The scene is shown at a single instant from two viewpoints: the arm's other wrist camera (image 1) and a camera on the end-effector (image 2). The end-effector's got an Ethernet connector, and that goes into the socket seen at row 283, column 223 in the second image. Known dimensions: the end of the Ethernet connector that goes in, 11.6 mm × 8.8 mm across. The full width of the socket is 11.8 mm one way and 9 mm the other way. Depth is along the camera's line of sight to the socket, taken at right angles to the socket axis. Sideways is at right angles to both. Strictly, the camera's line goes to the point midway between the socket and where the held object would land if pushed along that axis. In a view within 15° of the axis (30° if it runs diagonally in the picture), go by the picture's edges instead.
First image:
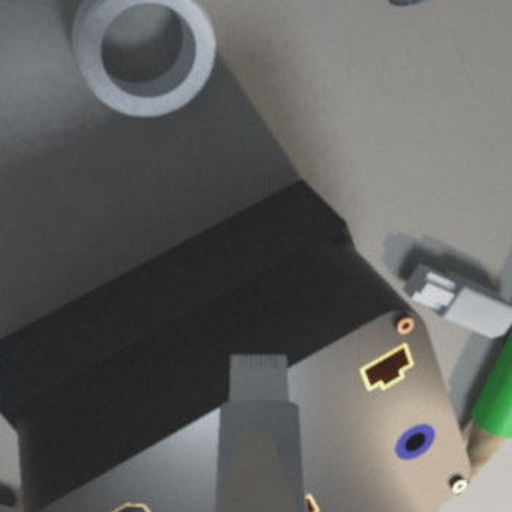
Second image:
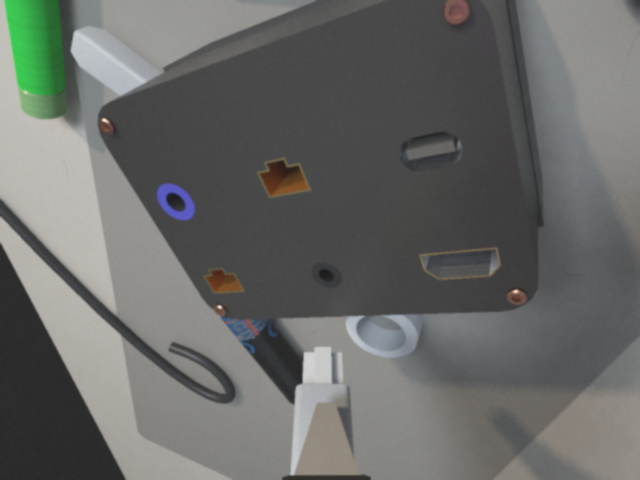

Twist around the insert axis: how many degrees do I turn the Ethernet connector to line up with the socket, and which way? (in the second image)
20°, counterclockwise
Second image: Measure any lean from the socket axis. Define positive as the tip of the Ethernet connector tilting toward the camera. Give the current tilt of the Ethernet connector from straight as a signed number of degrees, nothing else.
-14
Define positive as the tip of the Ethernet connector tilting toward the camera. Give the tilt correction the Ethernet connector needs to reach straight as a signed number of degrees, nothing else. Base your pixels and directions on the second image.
14
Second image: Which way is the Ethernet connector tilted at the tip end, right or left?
Left
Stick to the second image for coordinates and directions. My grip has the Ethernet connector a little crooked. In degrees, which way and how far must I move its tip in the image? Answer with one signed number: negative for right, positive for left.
-15°
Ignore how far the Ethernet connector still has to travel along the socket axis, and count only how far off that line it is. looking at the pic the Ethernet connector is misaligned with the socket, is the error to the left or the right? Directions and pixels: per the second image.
to the right
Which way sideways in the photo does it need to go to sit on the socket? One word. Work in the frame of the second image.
left
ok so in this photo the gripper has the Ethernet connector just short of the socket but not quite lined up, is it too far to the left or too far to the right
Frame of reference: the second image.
too far to the right
